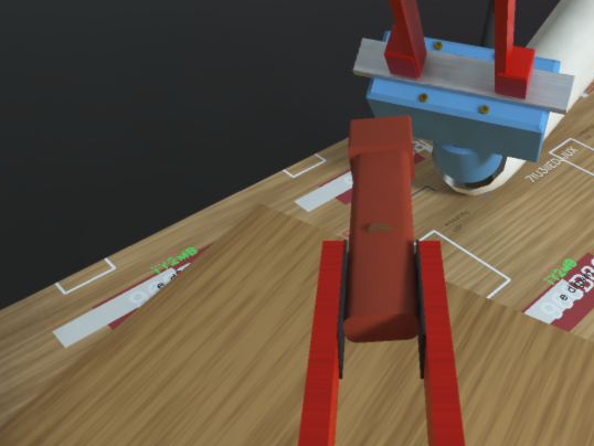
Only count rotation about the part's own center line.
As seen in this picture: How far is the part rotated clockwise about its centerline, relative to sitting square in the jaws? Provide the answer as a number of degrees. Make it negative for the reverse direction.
-5
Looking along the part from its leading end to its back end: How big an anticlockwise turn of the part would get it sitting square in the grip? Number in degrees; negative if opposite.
5
